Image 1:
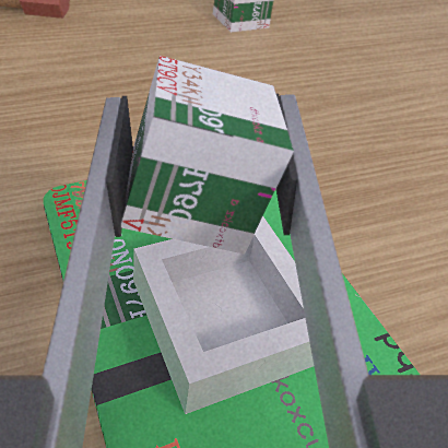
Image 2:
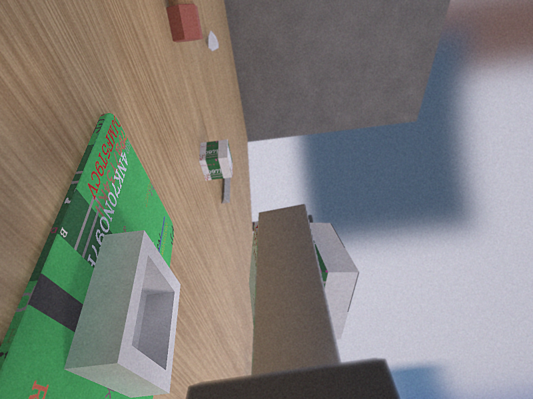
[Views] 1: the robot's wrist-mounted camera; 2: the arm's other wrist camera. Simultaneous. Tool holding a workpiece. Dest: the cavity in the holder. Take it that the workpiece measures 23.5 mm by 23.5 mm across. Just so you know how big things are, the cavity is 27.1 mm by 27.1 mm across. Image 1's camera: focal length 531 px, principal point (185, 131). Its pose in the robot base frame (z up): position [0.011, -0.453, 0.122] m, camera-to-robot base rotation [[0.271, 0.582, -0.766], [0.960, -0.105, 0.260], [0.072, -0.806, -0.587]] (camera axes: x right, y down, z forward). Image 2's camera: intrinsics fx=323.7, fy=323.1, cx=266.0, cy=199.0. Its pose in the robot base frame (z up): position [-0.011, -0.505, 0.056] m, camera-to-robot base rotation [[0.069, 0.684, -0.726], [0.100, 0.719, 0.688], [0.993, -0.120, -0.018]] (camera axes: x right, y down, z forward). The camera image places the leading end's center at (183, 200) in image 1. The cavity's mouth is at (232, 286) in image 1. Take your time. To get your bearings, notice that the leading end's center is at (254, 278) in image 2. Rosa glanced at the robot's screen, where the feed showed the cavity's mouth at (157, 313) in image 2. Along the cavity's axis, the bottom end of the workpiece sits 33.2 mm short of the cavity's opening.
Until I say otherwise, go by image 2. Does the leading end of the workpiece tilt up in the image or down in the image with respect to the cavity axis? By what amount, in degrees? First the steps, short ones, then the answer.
Leading end at (254, 278)
20 mm back along its center line: (323, 278)
If it were straight, that would be at (325, 270)
The difference has a component of 7.1 px down in the image
At about 3.6 px/mm, that's 7.1 / 3.6 = 2.0 mm
Its rear end leans asin(2.0 / 20) = 6° that way, so its leading end points up in the image
Answer: 6 degrees up
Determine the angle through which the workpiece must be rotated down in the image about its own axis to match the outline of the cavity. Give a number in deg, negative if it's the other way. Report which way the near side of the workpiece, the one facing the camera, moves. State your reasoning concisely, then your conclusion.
Across its leading end, its midline runs from (251, 309) to (258, 243)
Matched to the cavity, that would run from (250, 296) to (259, 256)
So it's rolled about 23° up in the image
Answer: 23
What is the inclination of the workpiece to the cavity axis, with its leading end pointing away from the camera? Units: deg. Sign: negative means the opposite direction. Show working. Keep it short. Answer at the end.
If it were straight, the workpiece would be seen about 85° from end-on
It's seen about 97° from end-on
Its rear end leans 97 - 85 = 12° away from the camera, so its leading end points towards the camera
Answer: -12
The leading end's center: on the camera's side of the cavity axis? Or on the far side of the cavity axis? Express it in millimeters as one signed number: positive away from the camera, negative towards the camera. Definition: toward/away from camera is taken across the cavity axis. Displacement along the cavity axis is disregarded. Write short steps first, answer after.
Image 2: leading end at (254, 278), cavity at (157, 313)
Image 1: leading end at (183, 200), cavity at (232, 286)
Let g be the gap along the axis, d the offset away from image 2's camera, and s the offset downward in image 2
s ≈ -6.8 mm
In image 2 it looks 26.1 mm out along the axis: 0.93 g + 0.36 d + 0.01 s = 26.1
In image 1 it looks -12.7 mm across the axis (right is positive): 0.5 d + 0.86 s = -12.7
Solving: g = 33.4 mm, d = -13.7 mm
Answer: -13.7
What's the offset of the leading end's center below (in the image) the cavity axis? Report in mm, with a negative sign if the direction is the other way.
-6.8
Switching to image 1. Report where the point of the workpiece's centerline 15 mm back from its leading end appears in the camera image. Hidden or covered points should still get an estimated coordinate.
(206, 139)
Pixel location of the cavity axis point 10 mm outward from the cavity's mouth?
(237, 259)
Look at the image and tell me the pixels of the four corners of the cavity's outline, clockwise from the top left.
(161, 259), (254, 234), (308, 316), (203, 351)
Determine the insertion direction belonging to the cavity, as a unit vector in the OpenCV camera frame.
[-0.07, 0.81, 0.59]
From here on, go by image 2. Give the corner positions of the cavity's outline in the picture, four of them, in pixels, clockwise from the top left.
(148, 254), (174, 291), (165, 370), (131, 345)
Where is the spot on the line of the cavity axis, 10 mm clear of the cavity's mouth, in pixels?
(188, 309)
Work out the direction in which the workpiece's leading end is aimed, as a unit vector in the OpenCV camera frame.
[-0.99, -0.03, -0.15]
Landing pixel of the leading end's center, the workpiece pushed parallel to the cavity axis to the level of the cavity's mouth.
(138, 292)
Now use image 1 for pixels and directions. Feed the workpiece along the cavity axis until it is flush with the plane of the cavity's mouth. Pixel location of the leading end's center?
(173, 302)
